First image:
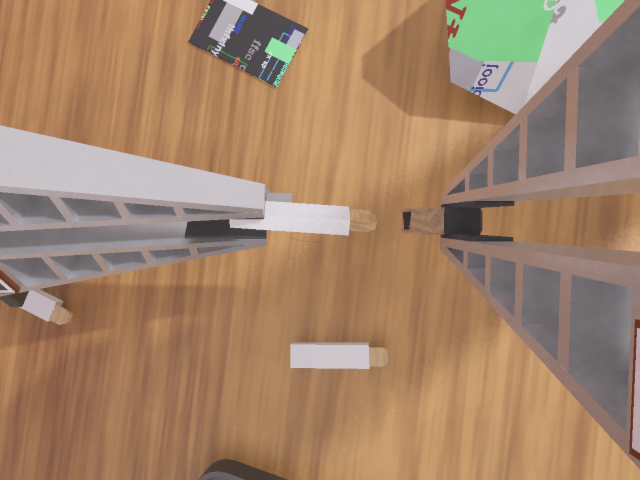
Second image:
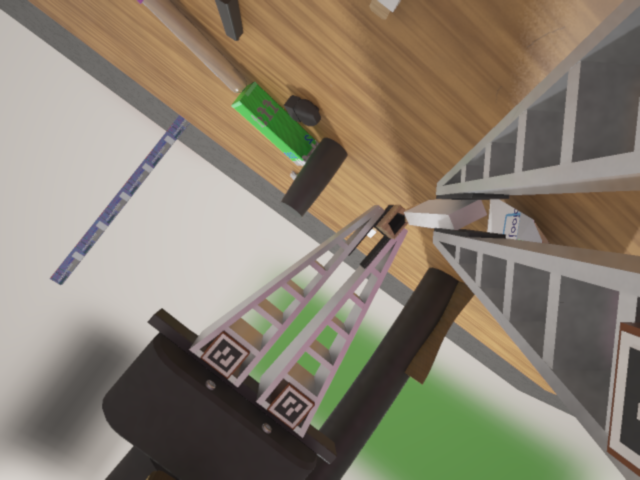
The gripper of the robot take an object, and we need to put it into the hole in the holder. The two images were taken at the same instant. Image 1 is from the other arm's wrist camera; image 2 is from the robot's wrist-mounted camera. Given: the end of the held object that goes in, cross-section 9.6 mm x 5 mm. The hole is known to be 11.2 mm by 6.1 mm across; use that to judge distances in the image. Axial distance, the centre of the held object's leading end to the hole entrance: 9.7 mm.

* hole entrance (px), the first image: (406, 220)
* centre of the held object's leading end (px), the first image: (375, 222)
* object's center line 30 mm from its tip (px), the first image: (290, 216)
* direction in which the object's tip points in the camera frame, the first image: [1.00, 0.07, 0.01]
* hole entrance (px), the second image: (397, 222)
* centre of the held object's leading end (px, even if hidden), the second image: (410, 211)
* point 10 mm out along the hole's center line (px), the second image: (403, 222)
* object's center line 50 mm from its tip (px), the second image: (467, 214)
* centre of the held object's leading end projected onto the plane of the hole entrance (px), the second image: (404, 211)
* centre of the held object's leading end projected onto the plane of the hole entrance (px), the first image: (402, 222)
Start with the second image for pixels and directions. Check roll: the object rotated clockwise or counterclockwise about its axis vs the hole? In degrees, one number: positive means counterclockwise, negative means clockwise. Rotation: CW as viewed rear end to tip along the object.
-24
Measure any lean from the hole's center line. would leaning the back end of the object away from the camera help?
no
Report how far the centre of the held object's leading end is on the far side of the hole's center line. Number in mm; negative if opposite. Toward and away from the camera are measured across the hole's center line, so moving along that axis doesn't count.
3
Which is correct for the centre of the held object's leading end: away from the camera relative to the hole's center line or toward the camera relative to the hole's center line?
away
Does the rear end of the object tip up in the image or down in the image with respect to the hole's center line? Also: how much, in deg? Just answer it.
0 degrees
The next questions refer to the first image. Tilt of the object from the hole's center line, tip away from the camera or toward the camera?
toward
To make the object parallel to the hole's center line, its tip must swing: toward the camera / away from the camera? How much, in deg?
away, 2 degrees
